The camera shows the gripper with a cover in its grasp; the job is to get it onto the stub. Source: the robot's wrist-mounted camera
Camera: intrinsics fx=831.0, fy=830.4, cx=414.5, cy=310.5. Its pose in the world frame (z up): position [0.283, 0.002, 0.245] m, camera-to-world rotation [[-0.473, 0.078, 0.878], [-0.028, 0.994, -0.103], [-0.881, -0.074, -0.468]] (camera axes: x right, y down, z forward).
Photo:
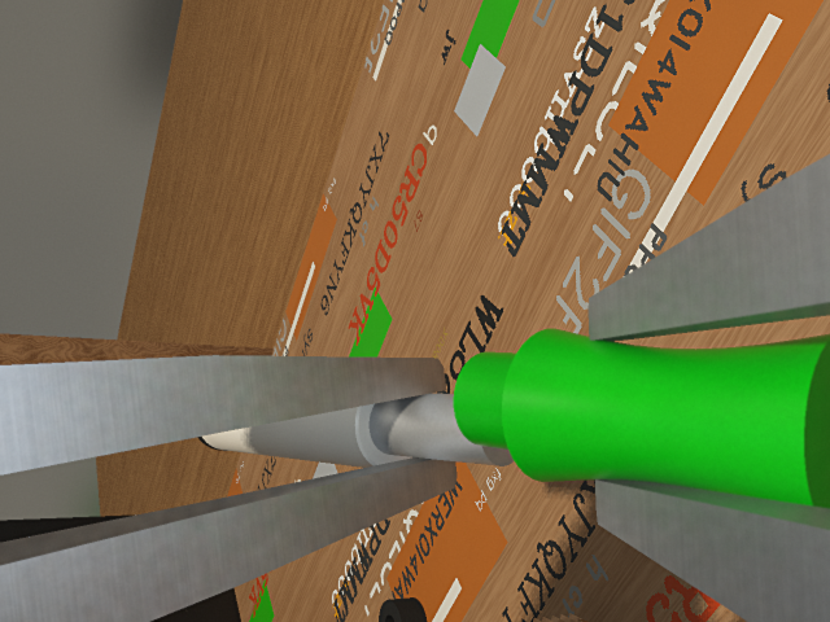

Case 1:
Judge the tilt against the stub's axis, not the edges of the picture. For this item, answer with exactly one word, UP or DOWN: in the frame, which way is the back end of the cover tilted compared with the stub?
DOWN
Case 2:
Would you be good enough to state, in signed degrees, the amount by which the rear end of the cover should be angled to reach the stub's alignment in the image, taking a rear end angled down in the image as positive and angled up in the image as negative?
-3°
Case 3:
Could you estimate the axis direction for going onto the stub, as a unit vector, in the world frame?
[0.96, 0.00, 0.26]
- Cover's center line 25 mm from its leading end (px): x=582, y=407
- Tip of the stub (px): x=503, y=430
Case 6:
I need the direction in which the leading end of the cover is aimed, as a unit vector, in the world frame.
[0.96, -0.05, 0.27]
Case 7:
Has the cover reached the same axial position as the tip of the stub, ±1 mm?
Yes
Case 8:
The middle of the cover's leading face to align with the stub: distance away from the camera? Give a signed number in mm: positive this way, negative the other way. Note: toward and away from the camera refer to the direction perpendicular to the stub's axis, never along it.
7.3
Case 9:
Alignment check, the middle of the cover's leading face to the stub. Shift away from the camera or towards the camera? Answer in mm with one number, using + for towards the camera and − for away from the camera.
-7.3
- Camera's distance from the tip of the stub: 18.6 cm
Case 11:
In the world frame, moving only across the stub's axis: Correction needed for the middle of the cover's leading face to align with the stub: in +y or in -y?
+y
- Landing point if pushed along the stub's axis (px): x=482, y=398
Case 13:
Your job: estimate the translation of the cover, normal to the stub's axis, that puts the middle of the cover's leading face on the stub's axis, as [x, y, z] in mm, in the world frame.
[1.9, 6.9, -6.9]
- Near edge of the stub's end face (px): x=480, y=429
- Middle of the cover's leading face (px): x=484, y=398
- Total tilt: 3°
